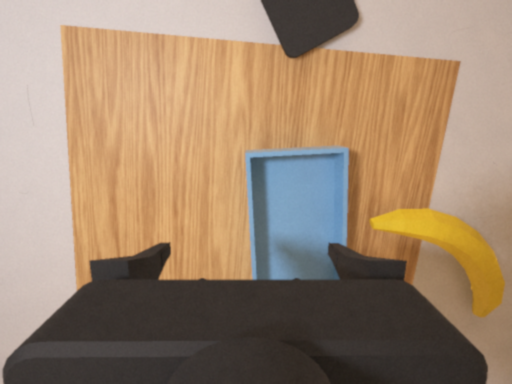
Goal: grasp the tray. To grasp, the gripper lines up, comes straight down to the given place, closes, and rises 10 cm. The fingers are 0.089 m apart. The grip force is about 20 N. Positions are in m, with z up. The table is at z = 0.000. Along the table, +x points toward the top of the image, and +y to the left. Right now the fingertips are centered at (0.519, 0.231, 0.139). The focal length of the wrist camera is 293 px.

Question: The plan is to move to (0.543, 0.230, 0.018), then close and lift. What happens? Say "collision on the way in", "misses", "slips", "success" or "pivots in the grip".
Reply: success
